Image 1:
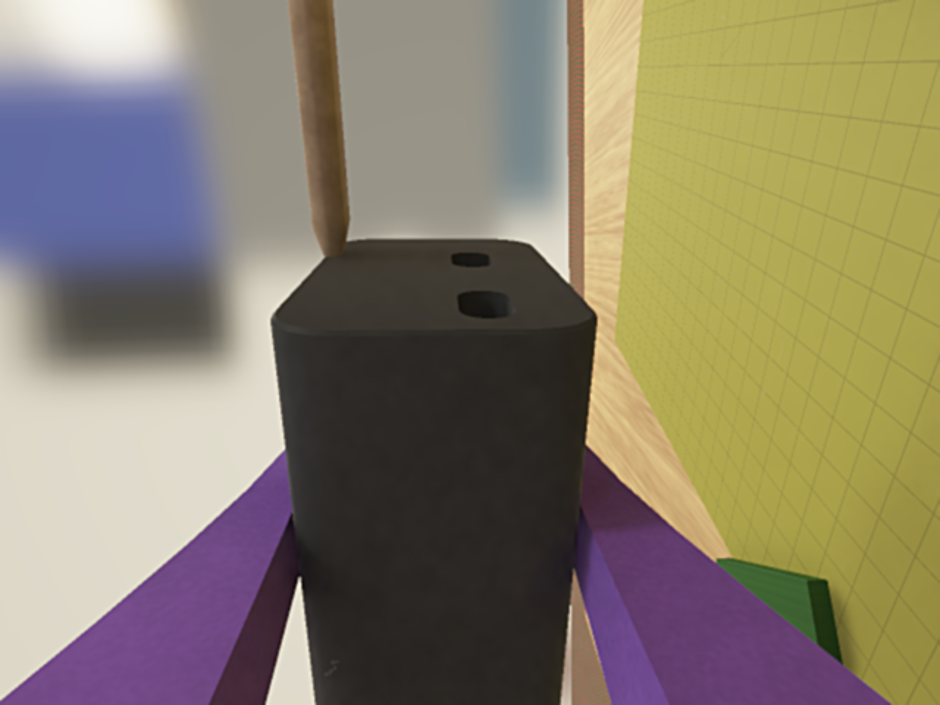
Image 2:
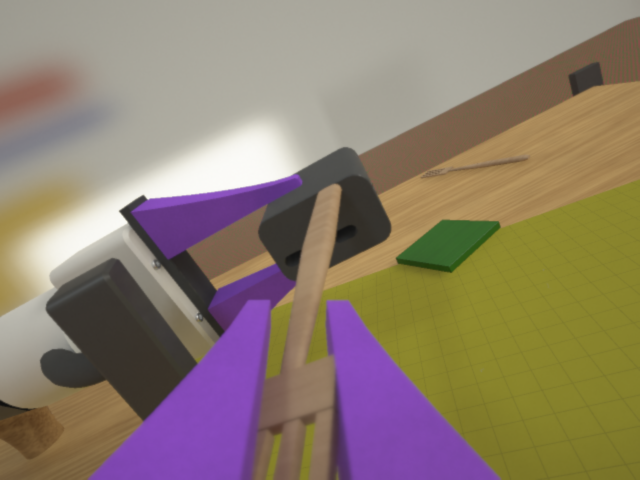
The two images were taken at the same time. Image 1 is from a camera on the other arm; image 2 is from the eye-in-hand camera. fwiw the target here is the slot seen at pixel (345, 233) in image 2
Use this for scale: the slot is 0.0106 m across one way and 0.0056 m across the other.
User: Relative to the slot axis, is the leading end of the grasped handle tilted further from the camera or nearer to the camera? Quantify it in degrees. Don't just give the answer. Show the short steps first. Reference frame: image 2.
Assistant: If it were straight, the grasped handle would be seen about 16° from end-on
It's seen about 19° from end-on
Its rear end leans 19 - 16 = 3° further from the camera, so its leading end points nearer to the camera
Answer: 3° nearer

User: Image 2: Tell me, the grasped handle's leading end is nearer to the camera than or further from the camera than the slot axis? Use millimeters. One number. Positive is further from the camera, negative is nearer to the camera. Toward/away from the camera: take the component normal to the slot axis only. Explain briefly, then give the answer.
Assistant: Image 2: leading end at (330, 189), slot at (345, 233)
Image 1: leading end at (334, 251), slot at (471, 259)
Let g be the gap along the axis, d the offset away from image 2's camera, and s the offset to the right in image 2
s ≈ -3.5 mm
In image 2 it looks -17.8 mm out along the axis: 0.39 g + 0.92 d + 0.03 s = -17.8
In image 1 it looks 0.9 mm out along the axis: 0.98 g - 0.06 d + 0.19 s = 0.9
Solving: g = 0.4 mm, d = -19.4 mm
Answer: -19.4

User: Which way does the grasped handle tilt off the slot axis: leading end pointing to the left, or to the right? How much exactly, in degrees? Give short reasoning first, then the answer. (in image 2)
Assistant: Leading end at (330, 189)
50 mm back along its center line: (317, 250)
If it were straight, that would be at (335, 242)
The difference has a component of 19.0 px to the left
At about 3.75 px/mm, that's 19.0 / 3.75 = 5.1 mm
Its rear end leans asin(5.1 / 50) = 6° that way, so its leading end points to the right
Answer: 6° right

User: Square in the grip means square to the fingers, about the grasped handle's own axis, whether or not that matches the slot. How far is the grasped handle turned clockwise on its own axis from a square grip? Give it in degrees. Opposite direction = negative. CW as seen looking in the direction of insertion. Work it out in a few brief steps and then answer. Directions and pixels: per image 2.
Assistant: Across its leading end, its midline runs from (323, 192) to (336, 186)
Square in the fingers, that would run from (322, 188) to (337, 189)
So it's rolled about 32° anticlockwise
Answer: -32
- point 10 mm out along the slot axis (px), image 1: (472, 185)
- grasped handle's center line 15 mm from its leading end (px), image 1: (324, 140)
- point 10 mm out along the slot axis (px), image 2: (346, 244)
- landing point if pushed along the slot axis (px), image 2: (330, 189)
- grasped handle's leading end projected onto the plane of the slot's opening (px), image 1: (334, 254)

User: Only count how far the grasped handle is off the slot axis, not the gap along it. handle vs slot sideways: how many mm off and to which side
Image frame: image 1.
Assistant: 19.2 mm, left

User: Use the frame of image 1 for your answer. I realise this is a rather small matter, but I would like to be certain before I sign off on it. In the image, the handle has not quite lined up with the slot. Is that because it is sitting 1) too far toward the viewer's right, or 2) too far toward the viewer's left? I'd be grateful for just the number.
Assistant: 2
